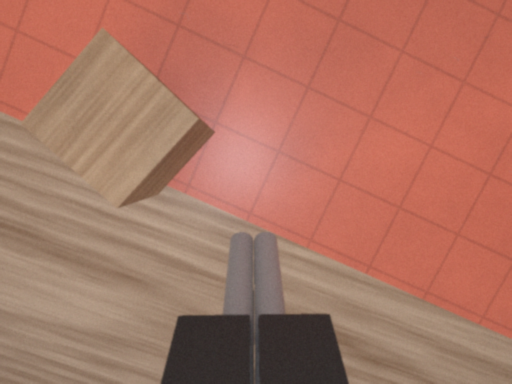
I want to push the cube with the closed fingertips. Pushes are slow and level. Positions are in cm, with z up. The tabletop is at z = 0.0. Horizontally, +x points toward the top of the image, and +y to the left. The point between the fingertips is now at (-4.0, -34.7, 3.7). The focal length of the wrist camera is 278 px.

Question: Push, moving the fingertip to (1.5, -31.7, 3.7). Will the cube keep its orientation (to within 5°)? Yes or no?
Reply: No

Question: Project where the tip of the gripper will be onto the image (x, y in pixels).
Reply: (177, 111)

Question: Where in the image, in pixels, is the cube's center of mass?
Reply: (136, 128)

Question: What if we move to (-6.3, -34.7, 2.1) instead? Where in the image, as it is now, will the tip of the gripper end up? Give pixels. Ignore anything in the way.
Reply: (253, 280)

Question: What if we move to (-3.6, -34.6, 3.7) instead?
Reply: (250, 235)
